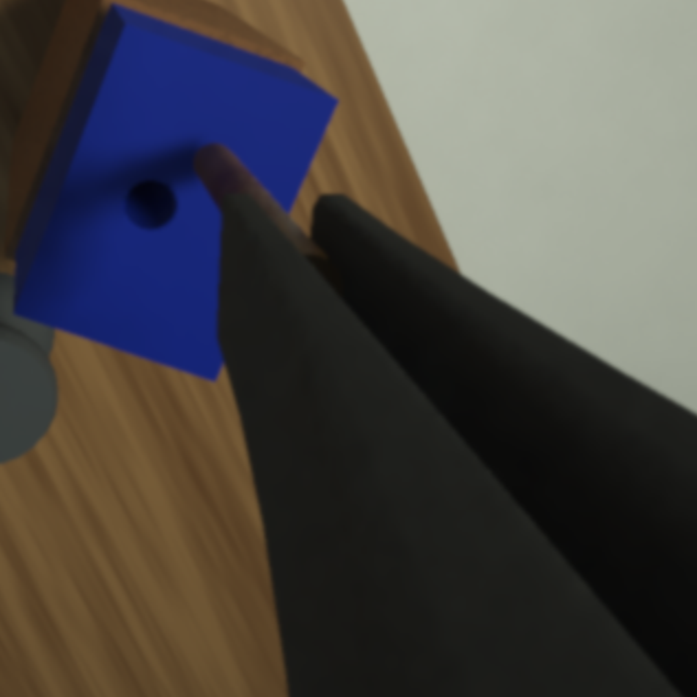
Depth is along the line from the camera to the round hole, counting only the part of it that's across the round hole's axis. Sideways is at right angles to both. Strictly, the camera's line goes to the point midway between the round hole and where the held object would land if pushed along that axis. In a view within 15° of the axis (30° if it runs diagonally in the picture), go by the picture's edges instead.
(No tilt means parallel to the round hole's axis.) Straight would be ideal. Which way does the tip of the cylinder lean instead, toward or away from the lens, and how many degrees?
Away from the lens, 7.1°
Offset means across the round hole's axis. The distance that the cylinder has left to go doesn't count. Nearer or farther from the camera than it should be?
nearer
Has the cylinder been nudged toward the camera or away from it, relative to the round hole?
Toward it
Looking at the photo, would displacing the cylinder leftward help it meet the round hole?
Yes
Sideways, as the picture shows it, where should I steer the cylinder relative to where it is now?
Further left
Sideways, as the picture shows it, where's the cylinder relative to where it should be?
Too far right
